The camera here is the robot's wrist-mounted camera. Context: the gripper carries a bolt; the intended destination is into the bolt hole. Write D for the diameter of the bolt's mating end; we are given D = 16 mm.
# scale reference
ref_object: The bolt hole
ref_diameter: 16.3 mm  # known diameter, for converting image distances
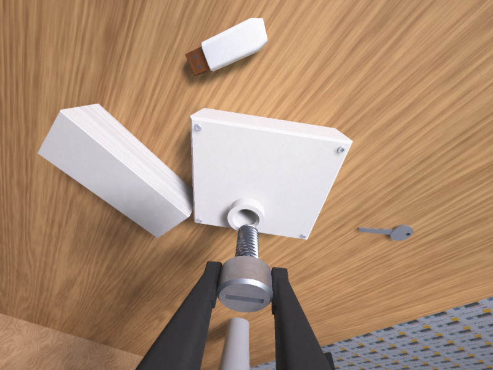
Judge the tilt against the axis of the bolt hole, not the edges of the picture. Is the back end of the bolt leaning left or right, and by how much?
Right, 2°
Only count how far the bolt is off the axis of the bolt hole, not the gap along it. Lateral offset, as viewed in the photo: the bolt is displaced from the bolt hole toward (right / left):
Right
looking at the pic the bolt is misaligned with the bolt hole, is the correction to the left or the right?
to the left
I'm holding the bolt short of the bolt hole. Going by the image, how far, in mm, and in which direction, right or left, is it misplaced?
2.8 mm, right
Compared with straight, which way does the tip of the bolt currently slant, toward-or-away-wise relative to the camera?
Away from the camera
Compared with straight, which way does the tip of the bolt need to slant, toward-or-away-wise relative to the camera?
Toward the camera
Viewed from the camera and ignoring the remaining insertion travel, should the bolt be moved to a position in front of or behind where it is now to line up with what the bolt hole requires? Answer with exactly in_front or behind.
in_front
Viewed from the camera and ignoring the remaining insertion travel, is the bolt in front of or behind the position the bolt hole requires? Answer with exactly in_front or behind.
behind
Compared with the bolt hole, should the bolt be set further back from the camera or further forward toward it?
Further forward
